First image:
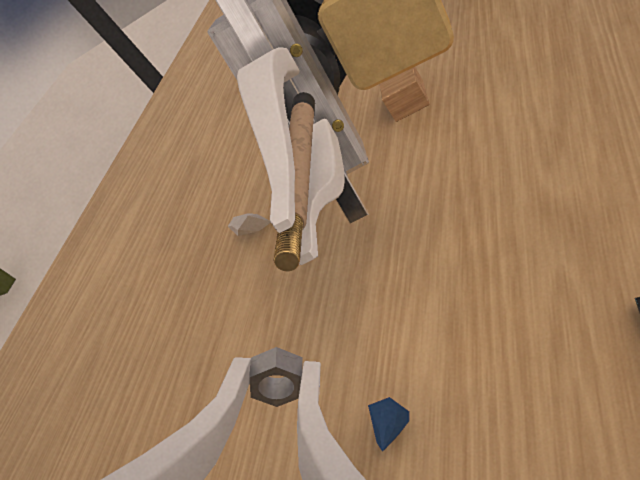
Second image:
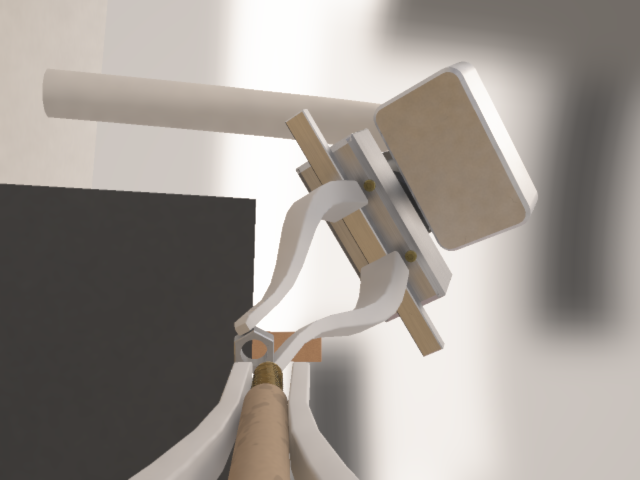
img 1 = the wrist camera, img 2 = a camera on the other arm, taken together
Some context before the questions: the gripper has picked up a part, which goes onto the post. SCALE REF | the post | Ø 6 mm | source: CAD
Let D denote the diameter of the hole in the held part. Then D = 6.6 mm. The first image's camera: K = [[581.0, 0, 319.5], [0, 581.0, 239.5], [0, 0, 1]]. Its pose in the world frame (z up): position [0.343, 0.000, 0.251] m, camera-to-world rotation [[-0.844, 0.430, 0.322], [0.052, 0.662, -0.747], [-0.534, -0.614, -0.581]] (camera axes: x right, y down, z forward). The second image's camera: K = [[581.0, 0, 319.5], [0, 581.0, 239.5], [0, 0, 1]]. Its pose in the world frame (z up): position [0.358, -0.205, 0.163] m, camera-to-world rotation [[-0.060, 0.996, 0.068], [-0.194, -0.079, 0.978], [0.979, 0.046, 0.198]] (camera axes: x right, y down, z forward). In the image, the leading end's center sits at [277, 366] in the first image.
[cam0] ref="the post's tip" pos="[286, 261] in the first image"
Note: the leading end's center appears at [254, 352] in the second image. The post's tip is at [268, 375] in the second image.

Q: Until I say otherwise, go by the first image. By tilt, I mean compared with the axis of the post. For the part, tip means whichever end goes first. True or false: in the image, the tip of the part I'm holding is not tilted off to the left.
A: False
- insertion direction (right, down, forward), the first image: [0.02, -0.58, 0.82]
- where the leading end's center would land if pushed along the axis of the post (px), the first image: [286, 278]
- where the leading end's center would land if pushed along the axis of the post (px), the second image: [247, 388]
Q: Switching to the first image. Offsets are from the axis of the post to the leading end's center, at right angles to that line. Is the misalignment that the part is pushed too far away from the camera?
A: Yes
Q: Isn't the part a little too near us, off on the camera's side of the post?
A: No
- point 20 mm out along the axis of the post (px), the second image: [270, 349]
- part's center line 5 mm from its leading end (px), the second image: [254, 346]
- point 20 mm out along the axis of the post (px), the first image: [279, 324]
